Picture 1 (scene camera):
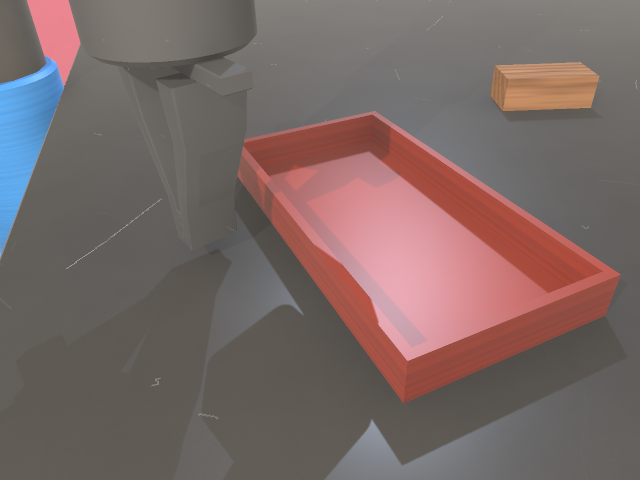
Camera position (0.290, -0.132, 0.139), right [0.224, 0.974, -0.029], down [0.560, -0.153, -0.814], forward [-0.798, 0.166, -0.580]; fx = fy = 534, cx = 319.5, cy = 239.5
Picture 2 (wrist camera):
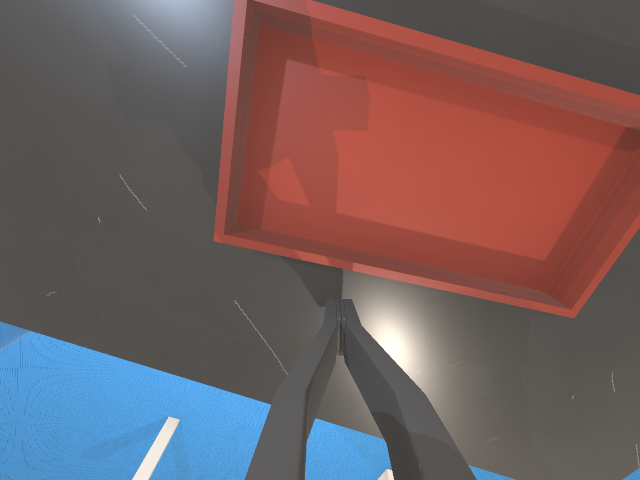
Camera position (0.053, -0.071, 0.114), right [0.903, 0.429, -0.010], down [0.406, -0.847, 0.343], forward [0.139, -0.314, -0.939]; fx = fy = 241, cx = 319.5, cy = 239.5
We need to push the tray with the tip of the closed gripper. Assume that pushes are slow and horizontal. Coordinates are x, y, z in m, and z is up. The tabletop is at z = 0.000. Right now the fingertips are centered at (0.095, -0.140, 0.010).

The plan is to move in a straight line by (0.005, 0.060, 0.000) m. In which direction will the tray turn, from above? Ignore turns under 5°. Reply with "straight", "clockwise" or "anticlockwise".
straight

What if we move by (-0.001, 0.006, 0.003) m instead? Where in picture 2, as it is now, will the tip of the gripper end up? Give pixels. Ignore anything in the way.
(343, 310)

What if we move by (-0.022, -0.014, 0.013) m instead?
(286, 340)
